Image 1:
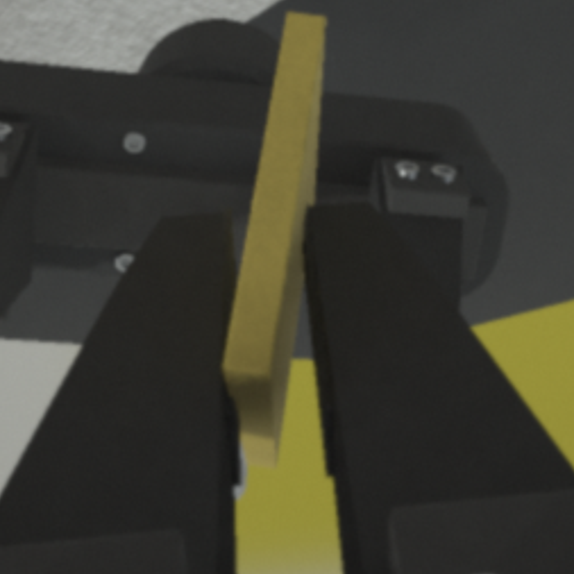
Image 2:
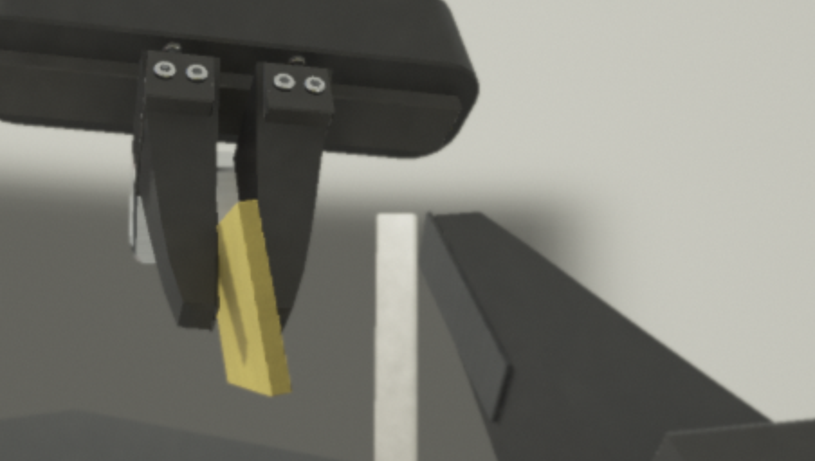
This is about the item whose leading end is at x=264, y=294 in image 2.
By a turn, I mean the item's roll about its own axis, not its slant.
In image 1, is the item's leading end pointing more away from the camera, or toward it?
away
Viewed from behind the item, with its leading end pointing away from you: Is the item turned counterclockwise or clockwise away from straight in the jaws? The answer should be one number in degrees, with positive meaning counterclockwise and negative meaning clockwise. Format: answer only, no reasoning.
-12.7
